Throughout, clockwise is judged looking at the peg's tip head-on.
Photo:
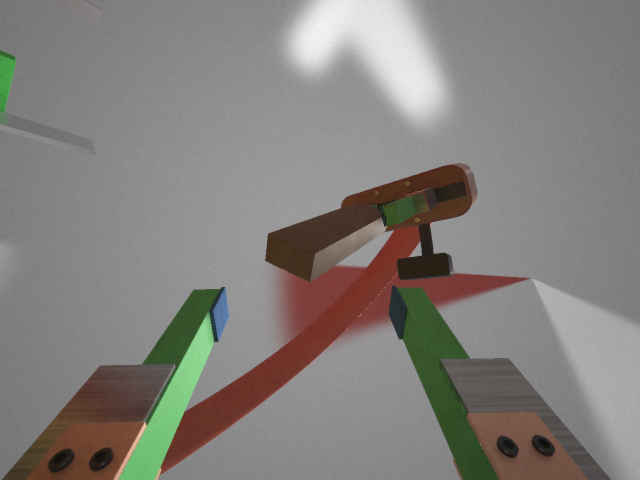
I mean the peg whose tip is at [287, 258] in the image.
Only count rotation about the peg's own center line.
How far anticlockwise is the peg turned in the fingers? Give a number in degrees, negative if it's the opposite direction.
-31
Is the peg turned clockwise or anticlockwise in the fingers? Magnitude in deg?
clockwise, 31 degrees
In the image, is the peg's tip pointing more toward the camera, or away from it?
toward
